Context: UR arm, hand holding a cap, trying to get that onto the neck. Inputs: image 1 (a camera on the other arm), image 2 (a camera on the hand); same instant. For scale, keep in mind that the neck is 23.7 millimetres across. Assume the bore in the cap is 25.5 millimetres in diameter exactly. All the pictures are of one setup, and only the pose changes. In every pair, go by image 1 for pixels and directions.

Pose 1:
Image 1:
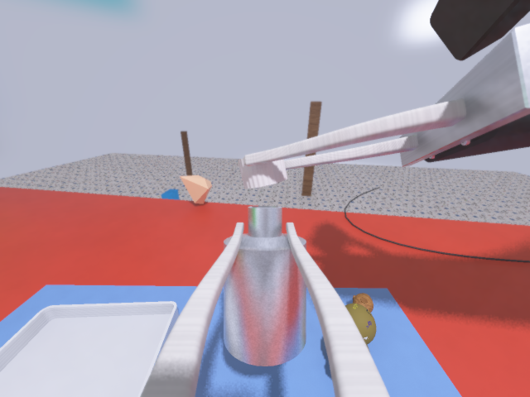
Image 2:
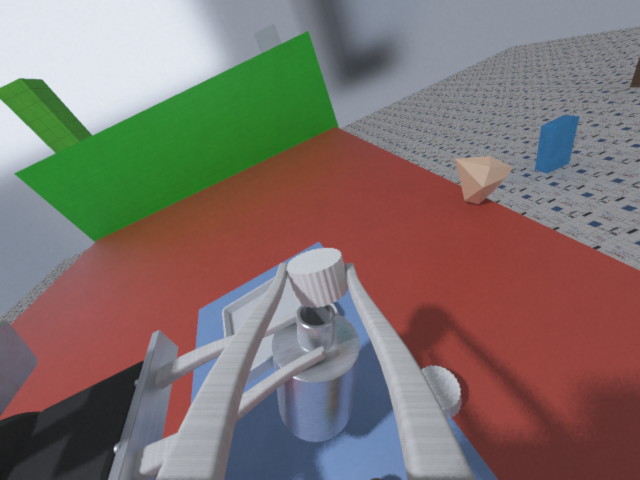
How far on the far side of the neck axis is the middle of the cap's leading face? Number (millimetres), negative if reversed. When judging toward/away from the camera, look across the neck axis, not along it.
3.6

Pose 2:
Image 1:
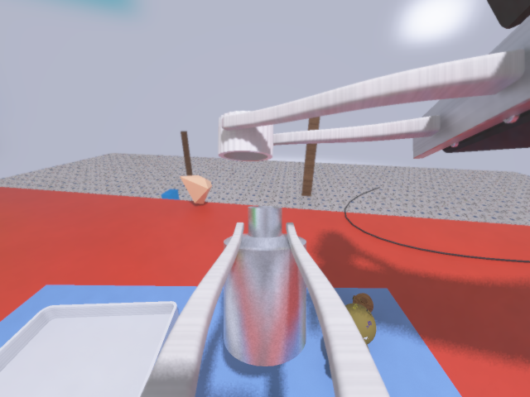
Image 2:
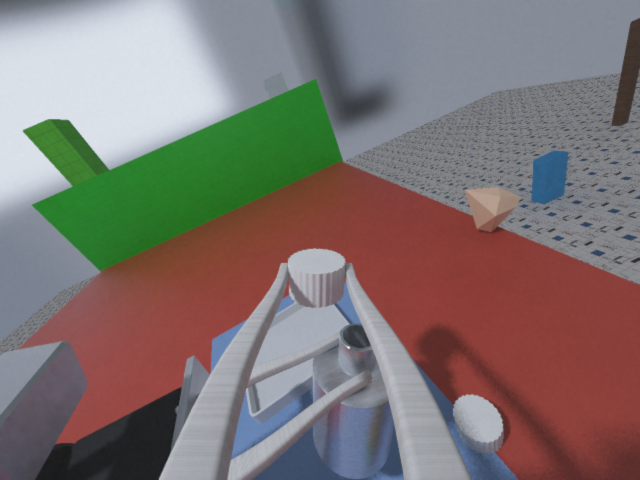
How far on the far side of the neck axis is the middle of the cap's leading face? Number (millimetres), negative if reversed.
-23.0

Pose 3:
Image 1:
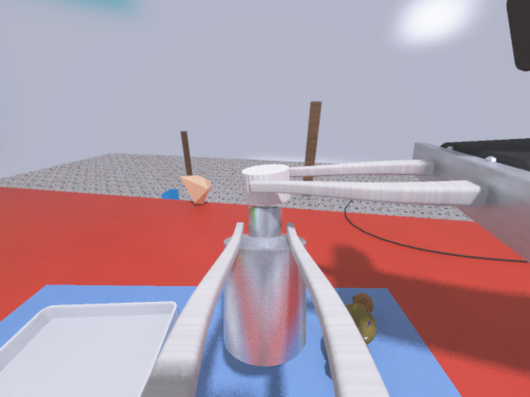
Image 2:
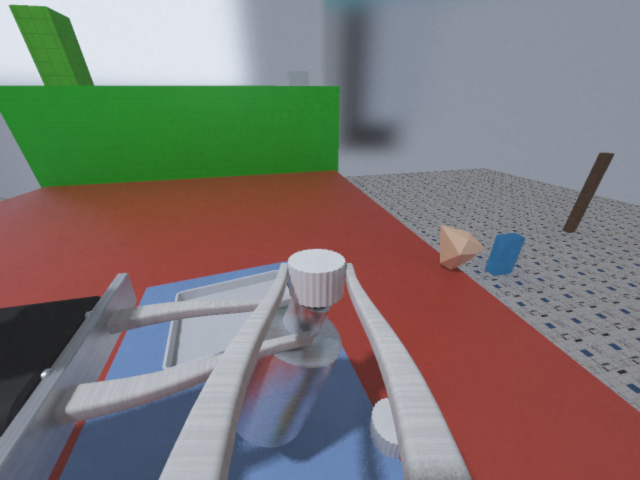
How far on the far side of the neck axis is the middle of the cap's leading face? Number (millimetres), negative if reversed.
-0.6
